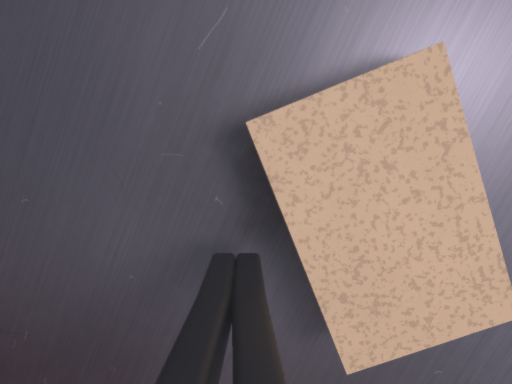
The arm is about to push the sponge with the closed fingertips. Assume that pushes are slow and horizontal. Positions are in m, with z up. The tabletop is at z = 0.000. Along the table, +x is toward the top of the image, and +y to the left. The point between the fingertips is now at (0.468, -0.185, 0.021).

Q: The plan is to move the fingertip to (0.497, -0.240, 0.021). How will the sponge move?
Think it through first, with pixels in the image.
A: The push goes from (236, 268) to (391, 193).
In the image, it goes mostly right.
The center of mass is at (377, 214). Projected to the push's height, it's at (383, 219).
The push's line passes above the center of mass.
Pushing right, above the center of mass, turns it clockwise.
Answer: It slides, and turns clockwise by about 20° (seen from above).
